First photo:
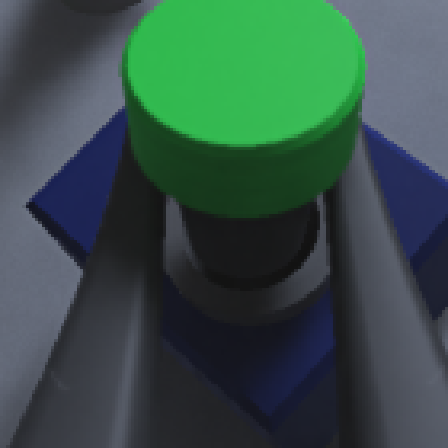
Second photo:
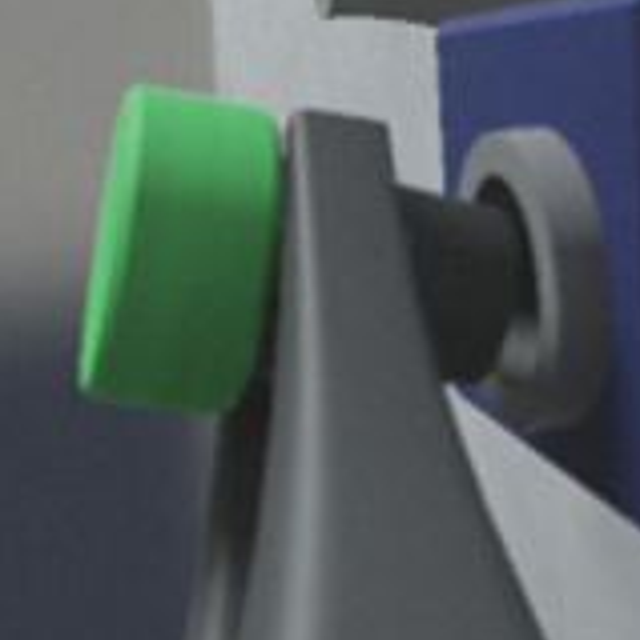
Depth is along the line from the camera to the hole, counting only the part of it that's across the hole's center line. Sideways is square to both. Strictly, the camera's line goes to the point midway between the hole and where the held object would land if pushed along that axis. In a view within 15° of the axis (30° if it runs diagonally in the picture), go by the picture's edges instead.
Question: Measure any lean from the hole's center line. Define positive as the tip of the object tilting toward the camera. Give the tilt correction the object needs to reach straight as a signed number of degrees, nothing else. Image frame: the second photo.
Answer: 3
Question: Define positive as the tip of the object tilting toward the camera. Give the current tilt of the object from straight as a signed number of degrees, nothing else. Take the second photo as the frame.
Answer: -3
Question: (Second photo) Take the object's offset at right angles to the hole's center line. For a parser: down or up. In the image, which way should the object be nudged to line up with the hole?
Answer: up
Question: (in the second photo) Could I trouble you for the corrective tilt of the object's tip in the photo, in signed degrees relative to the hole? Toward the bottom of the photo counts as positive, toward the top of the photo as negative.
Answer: -13°
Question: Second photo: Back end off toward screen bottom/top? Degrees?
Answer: Toward screen top, 13°
